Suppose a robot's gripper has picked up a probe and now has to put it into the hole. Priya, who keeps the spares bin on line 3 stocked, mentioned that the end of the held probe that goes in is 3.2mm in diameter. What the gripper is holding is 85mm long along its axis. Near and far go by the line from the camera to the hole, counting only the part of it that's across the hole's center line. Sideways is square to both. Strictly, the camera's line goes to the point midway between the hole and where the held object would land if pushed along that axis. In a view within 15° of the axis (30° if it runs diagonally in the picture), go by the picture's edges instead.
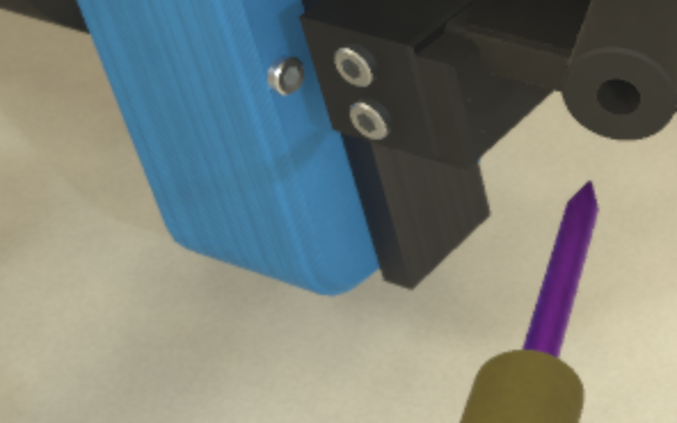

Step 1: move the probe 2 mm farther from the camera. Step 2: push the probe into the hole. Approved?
No. That move goes the wrong way. Swing the probe's rear end 7 degrees farther from the camera, pivoting on its tip. Move the probe 2 mm closer to the camera. Then guide it straight in.
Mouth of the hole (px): [618, 97]
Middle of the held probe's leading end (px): [589, 182]
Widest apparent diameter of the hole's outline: 45 px
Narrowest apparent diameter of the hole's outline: 35 px
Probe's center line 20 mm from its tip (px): [554, 303]
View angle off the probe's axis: 34 degrees
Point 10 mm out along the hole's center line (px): [600, 155]
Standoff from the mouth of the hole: 11 mm
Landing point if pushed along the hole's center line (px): [611, 114]
